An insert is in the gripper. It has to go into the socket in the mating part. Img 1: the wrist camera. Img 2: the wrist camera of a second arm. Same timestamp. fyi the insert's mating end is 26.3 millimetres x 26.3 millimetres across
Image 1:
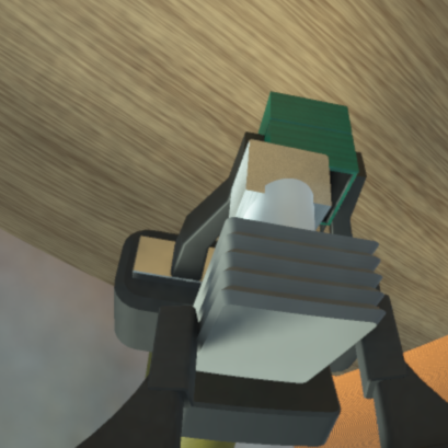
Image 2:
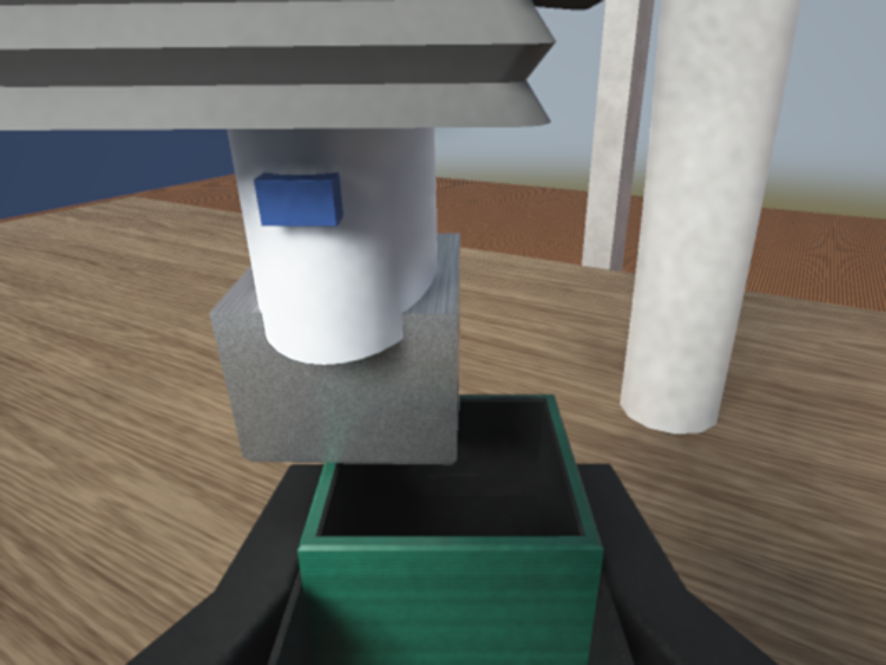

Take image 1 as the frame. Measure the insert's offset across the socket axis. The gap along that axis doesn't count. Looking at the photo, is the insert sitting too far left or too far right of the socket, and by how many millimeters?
Too far left, 8.4 mm

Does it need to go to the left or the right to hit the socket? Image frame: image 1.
right

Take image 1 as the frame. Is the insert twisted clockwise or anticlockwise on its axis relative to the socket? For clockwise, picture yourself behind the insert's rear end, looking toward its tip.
Clockwise

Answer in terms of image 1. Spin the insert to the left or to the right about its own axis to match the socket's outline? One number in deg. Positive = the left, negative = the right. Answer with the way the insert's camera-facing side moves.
2

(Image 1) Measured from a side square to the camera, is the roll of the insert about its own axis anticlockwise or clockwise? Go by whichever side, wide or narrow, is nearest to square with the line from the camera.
Clockwise

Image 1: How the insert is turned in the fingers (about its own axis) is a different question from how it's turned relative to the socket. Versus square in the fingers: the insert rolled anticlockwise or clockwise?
Clockwise

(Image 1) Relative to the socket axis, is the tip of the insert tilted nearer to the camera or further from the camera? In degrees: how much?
Nearer, 3 degrees

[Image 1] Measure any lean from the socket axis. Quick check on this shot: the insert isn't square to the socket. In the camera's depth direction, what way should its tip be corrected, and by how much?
Away from the camera, 3°

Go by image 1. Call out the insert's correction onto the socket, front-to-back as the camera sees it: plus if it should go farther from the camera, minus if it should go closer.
+13.6 mm

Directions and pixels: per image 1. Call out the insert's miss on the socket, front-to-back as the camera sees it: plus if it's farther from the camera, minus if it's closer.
-13.6 mm
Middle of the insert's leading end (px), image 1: (278, 171)
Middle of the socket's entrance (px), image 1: (302, 194)
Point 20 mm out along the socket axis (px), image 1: (304, 239)
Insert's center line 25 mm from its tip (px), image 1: (276, 233)
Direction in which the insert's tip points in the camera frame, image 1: [0.07, -0.74, 0.67]
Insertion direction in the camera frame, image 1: [0.05, -0.70, 0.71]
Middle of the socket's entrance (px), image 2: (450, 455)
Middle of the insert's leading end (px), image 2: (366, 405)
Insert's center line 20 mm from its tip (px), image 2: (354, 274)
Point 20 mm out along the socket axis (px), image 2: (449, 309)
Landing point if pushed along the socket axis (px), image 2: (367, 411)
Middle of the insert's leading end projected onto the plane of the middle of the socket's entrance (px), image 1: (277, 169)

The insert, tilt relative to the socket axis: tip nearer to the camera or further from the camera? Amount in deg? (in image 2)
Further, 3 degrees

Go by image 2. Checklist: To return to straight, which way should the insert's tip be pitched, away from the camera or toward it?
The tip should be pitched 3° toward the camera.

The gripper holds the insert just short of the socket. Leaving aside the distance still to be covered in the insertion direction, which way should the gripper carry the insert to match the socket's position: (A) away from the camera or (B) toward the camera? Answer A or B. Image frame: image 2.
B

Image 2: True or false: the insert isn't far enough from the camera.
False
